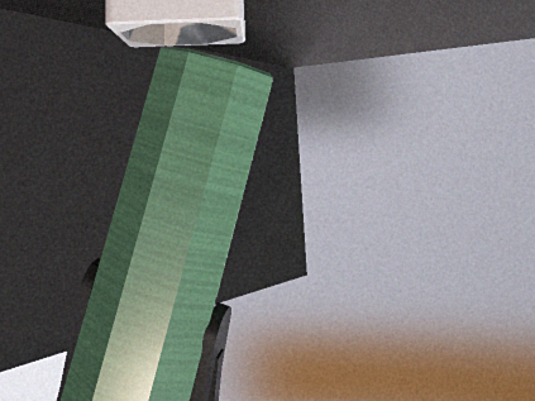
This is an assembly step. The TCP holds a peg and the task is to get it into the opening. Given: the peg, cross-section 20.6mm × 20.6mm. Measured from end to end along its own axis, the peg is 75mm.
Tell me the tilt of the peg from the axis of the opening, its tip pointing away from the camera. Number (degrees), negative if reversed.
-4
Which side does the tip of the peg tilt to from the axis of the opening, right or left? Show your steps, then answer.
Tip at (218, 61)
50 mm back along its center line: (143, 338)
If it were straight, that would be at (226, 356)
The difference has a component of 83.7 px left
At about 5.85 px/mm, that's 83.7 / 5.85 = 14.3 mm
Its rear end leans asin(14.3 / 50) = 17° that way, so its tip points right
Answer: right
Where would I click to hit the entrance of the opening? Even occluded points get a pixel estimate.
(180, 34)
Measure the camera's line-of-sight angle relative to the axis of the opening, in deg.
79
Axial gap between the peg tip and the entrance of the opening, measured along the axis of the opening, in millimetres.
5.3 mm
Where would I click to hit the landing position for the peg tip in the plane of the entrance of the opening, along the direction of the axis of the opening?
(217, 33)
